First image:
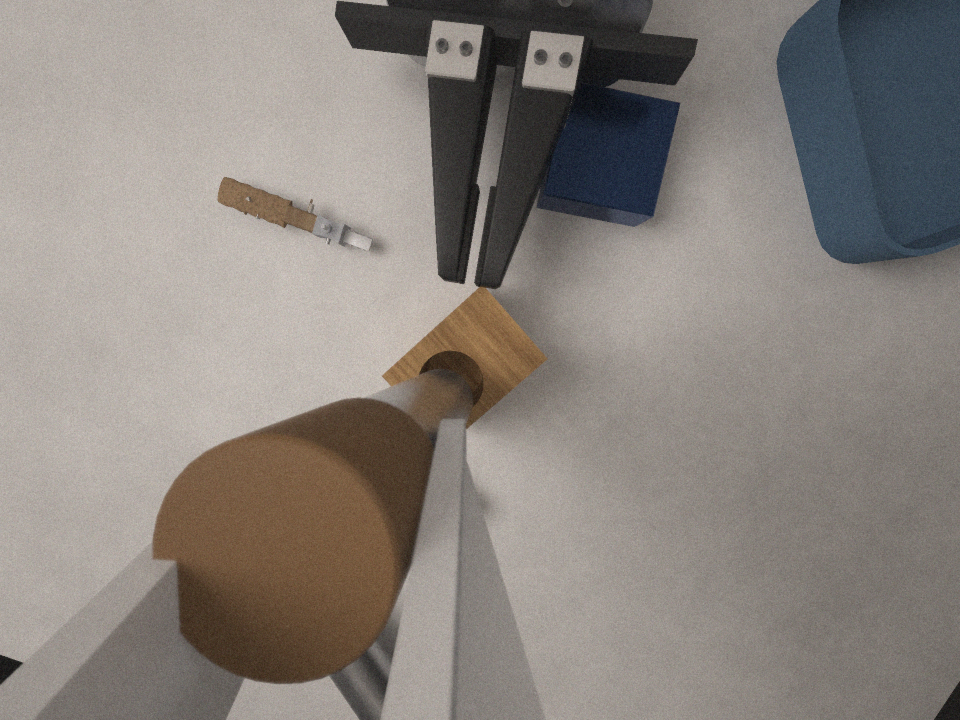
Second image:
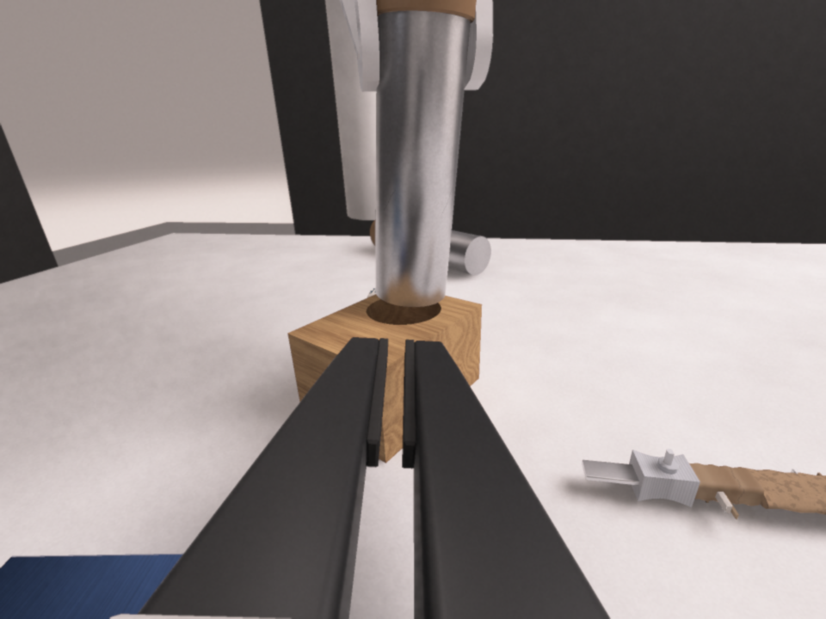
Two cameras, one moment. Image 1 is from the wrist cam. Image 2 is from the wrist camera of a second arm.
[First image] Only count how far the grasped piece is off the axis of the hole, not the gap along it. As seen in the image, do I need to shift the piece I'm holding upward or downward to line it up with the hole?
upward

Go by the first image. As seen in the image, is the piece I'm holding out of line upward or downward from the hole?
downward

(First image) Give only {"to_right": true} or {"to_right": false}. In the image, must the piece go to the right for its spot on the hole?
{"to_right": true}

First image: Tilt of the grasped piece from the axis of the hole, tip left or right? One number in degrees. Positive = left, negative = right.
-4

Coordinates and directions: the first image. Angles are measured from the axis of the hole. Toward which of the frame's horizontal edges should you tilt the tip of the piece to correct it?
Toward the top edge

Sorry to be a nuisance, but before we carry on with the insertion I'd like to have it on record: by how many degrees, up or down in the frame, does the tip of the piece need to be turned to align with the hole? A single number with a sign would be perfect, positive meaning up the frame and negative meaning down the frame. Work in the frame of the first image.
+4°
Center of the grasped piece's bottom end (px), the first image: (440, 400)
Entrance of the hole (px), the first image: (450, 383)
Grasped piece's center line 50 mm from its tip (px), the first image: (407, 433)
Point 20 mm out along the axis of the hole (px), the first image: (446, 394)
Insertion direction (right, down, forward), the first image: [0.00, -0.13, 0.99]
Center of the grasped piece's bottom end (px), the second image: (410, 291)
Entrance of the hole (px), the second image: (403, 308)
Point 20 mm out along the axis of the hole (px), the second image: (401, 252)
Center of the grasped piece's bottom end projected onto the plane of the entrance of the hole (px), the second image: (410, 301)
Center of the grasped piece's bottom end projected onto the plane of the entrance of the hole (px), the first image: (441, 398)
